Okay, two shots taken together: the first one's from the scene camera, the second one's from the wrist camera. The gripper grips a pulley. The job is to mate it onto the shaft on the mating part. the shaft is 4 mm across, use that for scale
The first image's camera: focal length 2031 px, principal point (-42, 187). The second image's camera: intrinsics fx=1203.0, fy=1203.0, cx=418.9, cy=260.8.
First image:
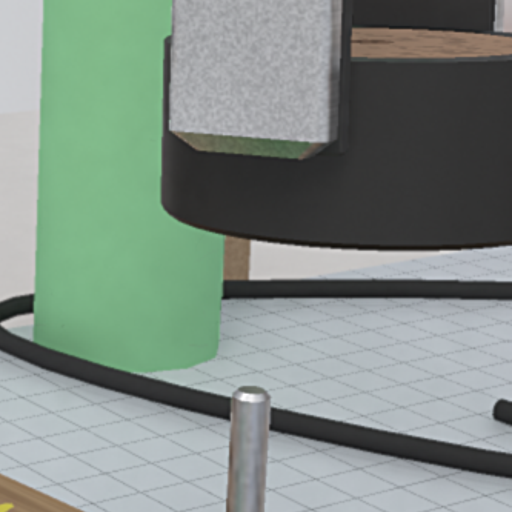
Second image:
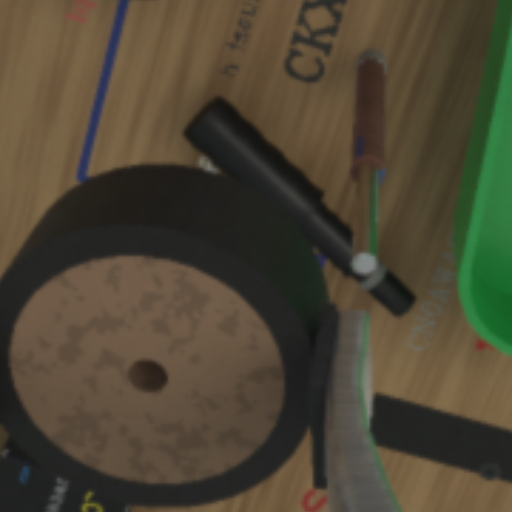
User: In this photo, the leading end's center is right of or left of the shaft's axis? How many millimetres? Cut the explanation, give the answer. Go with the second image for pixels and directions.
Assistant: Left, 27.2 mm
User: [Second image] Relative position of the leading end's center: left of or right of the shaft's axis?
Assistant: Left
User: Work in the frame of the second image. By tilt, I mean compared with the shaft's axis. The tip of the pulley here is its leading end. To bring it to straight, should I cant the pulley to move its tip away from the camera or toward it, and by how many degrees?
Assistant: Tip away from the camera, 3°
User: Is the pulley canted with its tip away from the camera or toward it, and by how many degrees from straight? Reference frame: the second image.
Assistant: Tip toward the camera, 3°
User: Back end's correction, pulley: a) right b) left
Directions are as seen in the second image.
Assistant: a
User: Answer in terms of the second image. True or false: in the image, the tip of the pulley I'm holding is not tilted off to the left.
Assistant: True
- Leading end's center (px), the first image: (363, 214)
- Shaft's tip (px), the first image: (251, 389)
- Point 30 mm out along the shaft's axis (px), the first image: (267, 105)
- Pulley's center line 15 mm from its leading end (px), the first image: (368, 82)
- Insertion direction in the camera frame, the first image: [-0.02, 0.97, 0.23]
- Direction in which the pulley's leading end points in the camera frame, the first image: [0.00, 0.99, 0.16]
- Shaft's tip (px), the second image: (364, 266)
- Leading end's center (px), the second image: (177, 301)
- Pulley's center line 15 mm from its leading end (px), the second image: (155, 357)
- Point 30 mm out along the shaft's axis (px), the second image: (360, 362)
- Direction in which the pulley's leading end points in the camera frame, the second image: [0.02, -0.48, 0.88]
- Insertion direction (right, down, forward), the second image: [-0.03, -0.44, 0.90]
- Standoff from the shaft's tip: 13.4 mm
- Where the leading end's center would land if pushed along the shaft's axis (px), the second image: (190, 262)
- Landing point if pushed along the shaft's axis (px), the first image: (356, 327)
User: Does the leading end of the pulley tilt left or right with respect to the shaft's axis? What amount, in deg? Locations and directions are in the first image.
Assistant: Right, 2 degrees
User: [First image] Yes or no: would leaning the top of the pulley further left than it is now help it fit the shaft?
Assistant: no
